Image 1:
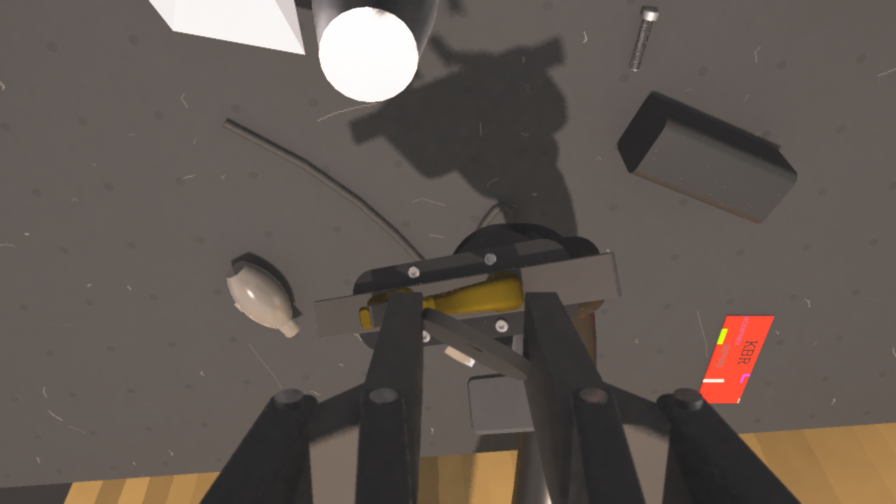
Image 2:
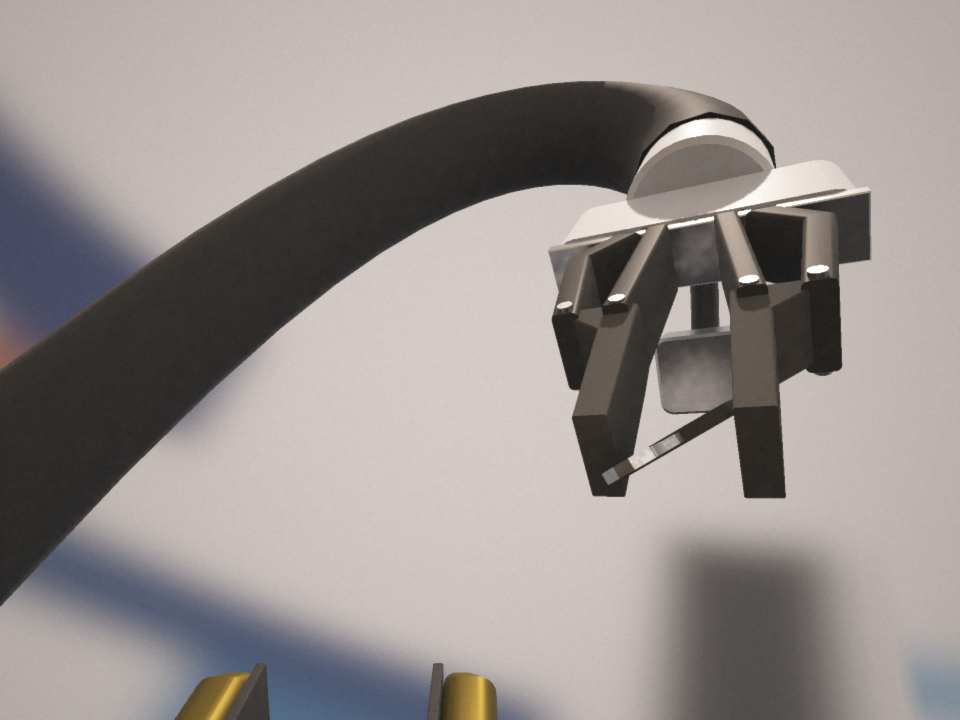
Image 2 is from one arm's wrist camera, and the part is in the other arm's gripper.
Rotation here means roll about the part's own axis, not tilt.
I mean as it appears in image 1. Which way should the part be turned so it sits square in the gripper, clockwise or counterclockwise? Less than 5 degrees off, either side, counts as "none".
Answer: counterclockwise
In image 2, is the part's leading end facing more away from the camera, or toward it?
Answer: toward
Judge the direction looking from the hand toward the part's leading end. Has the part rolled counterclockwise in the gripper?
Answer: no
